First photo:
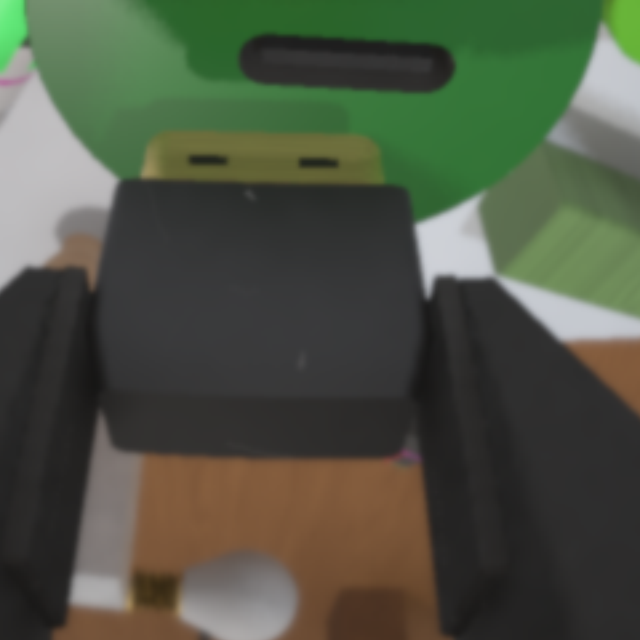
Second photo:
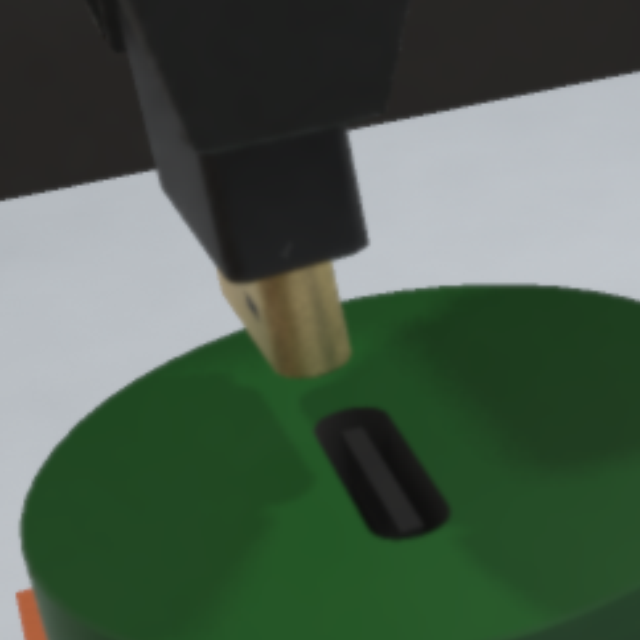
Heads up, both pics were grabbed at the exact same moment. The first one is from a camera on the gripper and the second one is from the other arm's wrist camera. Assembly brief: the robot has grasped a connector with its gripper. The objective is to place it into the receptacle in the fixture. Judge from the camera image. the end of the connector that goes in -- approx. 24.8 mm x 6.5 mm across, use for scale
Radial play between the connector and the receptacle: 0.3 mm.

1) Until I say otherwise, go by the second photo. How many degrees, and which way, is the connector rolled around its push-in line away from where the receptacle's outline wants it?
2° counterclockwise.
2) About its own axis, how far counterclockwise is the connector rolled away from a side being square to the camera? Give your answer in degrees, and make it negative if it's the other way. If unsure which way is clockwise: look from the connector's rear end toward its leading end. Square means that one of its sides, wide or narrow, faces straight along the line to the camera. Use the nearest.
10
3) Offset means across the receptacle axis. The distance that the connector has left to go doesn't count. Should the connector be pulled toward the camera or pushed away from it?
pulled
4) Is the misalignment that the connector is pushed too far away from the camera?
Yes
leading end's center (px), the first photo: (263, 154)
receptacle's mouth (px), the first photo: (348, 64)
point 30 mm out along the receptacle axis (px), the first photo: (371, 256)
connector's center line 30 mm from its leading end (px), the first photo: (257, 397)
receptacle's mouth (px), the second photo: (379, 468)
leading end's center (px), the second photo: (283, 322)
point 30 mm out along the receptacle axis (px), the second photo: (324, 150)
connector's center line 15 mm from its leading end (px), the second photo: (249, 166)
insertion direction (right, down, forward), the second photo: [0.06, 0.90, 0.43]
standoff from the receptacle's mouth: 11.7 mm
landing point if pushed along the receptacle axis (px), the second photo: (305, 437)
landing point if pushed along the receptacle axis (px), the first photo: (265, 90)
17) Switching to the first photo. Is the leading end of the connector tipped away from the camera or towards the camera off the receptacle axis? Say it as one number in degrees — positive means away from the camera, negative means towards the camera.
-1
